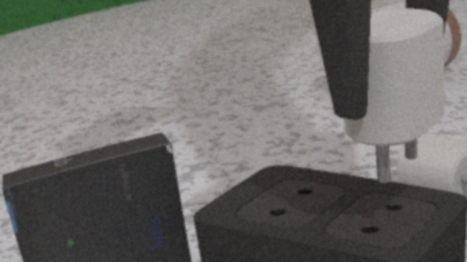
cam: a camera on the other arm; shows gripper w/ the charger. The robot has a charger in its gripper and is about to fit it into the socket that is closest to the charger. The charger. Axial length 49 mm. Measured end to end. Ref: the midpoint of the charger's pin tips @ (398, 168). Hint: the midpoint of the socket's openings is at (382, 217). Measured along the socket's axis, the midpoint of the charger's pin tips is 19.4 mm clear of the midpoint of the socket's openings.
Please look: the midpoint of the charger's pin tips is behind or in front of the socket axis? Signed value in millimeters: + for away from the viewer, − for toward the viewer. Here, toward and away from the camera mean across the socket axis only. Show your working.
Tip at (398, 168), socket at (382, 217)
Gap along the axis ≈ 19.4 mm
Pushed straight in, it lands at (398, 222)
Its miss has a component of 4.4 px toward the viewer
Scale that way ≈ 1.29 px/mm
Offset = 4.4 / 1.29 = 3.4 mm
=> -3.4
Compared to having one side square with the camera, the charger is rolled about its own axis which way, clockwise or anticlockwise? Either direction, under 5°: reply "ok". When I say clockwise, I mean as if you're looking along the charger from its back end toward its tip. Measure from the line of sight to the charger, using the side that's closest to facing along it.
clockwise
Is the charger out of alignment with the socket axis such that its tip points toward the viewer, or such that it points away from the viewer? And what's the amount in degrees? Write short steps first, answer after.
Tip at (398, 168)
30 mm back along its center line: (393, 82)
If it were straight, that would be at (396, 80)
The difference has a component of 1.6 px toward the viewer
At about 0.81 px/mm, that's 1.6 / 0.81 = 2.0 mm
Its back end leans asin(2.0 / 30) = 4° that way, so its tip points away from the viewer
=> 4° away
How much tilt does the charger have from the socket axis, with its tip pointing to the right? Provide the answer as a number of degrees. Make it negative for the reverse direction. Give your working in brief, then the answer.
Tip at (398, 168)
30 mm back along its center line: (393, 82)
If it were straight, that would be at (396, 80)
The difference has a component of 3.2 px to the left
At about 3.26 px/mm, that's 3.2 / 3.26 = 1.0 mm
Its back end leans asin(1.0 / 30) = 2° that way, so its tip points to the right
=> +2
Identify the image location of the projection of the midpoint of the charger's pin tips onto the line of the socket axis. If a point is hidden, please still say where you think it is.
(380, 165)
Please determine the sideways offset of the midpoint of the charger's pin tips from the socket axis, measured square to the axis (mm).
6.6
